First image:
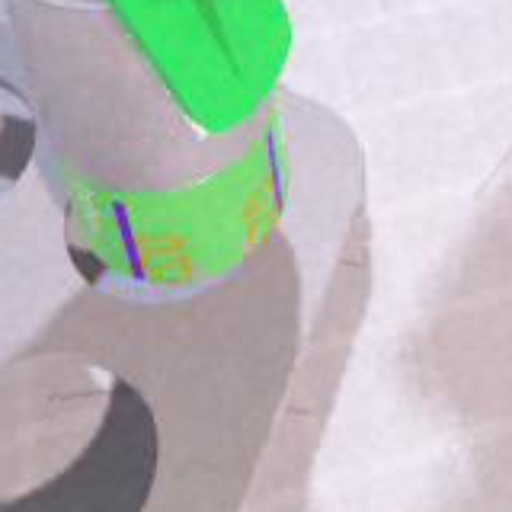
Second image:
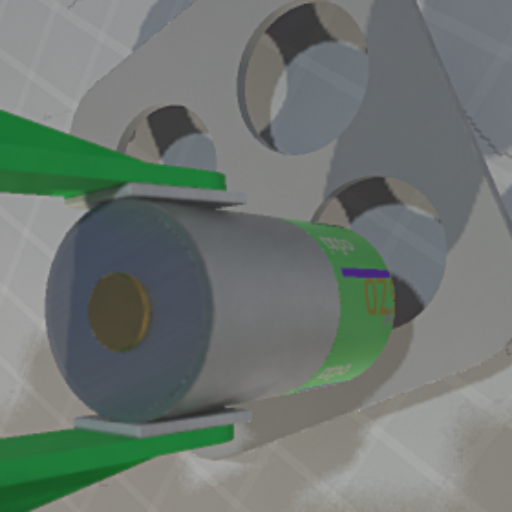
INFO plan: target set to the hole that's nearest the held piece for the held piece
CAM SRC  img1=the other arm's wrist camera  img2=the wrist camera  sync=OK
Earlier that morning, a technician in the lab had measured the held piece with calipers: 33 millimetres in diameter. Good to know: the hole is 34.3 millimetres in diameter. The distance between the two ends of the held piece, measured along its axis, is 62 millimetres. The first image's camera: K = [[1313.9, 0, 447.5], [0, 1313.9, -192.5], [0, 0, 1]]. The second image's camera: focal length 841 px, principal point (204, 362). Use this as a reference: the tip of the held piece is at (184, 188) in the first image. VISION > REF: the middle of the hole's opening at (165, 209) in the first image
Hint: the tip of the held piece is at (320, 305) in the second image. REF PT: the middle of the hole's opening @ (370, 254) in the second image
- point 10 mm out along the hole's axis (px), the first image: (158, 176)
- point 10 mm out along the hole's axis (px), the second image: (350, 255)
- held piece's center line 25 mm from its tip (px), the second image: (254, 307)
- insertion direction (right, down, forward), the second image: [0.58, -0.11, 0.80]
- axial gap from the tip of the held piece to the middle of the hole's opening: 19.4 mm
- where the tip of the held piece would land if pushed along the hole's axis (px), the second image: (361, 300)
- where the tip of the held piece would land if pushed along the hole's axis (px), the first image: (196, 253)
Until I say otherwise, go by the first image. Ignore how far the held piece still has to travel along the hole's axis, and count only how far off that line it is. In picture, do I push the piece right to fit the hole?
No
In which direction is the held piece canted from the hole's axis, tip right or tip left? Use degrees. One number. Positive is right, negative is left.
1
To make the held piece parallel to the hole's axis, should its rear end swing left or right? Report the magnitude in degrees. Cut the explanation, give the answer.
1° right
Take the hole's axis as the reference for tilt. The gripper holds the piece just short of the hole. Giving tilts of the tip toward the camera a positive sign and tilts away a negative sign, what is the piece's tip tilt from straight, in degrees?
+2°
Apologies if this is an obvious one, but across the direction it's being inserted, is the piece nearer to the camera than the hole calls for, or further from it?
nearer
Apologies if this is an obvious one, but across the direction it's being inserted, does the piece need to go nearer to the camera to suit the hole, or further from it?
further
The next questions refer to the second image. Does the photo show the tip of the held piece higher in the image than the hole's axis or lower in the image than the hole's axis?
lower
